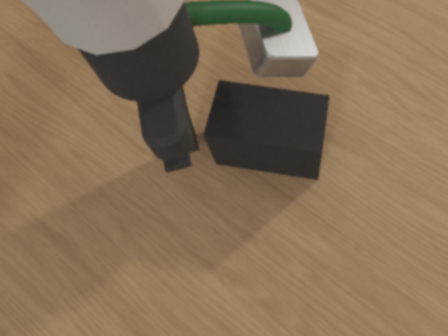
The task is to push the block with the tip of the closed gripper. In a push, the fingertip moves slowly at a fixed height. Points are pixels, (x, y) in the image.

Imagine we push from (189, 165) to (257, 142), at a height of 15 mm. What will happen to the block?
It slides along with almost no turn.
